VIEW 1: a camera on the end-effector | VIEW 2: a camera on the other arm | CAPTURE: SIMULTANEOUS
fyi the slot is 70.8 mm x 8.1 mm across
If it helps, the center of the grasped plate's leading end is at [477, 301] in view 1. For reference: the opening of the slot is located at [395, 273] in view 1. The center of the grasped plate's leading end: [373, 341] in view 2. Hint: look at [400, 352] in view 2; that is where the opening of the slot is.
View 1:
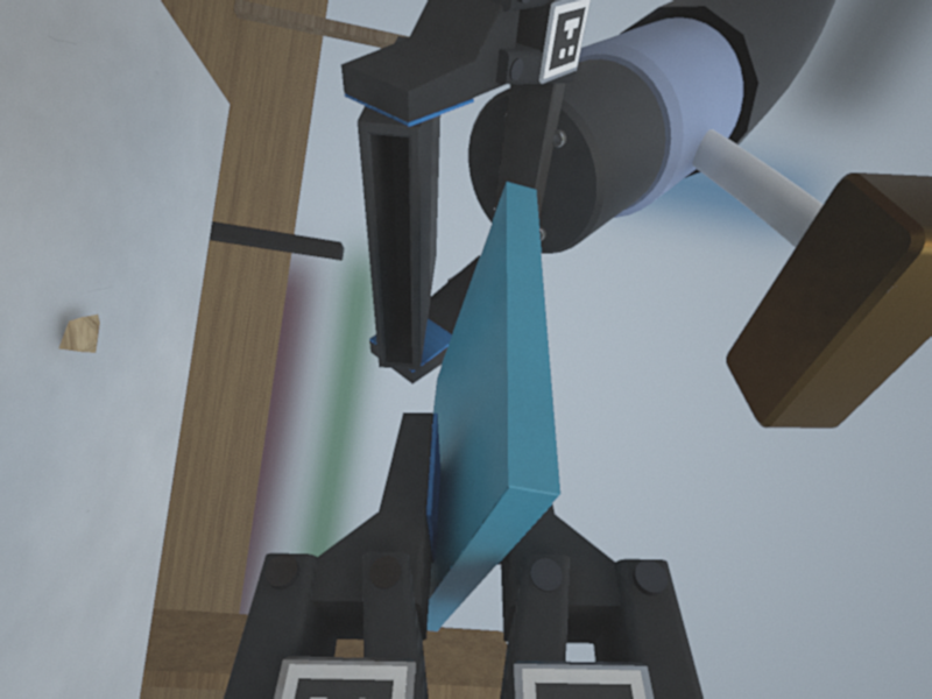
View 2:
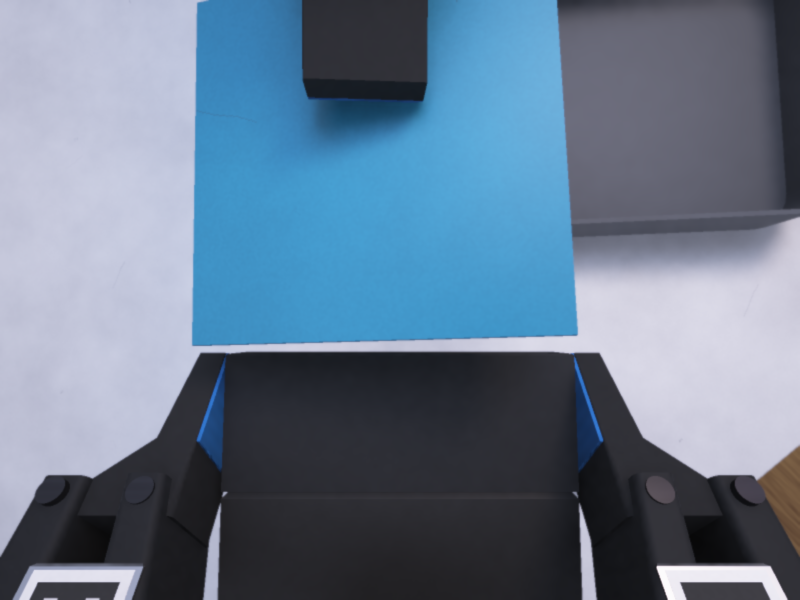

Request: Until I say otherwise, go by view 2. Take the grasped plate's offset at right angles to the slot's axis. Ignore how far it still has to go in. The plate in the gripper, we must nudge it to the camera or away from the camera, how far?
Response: Away from the camera, 22 mm.
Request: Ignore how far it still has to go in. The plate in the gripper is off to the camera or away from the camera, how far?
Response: To the camera, 22 mm.
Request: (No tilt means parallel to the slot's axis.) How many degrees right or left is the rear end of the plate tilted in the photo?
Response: 1.6° left.
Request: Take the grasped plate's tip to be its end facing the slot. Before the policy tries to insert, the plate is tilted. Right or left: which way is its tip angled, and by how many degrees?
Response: Right, 1.6 degrees
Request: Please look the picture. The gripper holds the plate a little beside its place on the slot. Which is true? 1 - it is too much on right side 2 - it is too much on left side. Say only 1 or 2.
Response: 2
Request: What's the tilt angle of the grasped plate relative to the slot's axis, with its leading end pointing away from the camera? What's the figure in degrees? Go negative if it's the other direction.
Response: -0.4
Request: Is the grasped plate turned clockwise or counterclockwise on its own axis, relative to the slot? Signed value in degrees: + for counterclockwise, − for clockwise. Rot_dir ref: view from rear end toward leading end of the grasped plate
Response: -11.1
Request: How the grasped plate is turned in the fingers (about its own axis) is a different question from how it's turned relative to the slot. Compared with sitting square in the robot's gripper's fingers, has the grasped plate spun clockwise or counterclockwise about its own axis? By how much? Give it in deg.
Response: Clockwise, 14.5°
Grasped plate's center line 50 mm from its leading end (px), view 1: [468, 473]
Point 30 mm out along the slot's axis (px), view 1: [375, 357]
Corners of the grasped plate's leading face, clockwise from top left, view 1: [506, 181], [536, 189], [457, 382], [436, 378]
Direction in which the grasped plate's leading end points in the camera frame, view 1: [0.05, -0.74, 0.67]
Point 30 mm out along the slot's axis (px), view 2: [400, 225]
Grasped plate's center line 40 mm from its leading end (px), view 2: [368, 130]
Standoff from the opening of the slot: 3 mm
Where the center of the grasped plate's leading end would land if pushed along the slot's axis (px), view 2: [373, 357]
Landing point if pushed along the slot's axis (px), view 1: [477, 294]
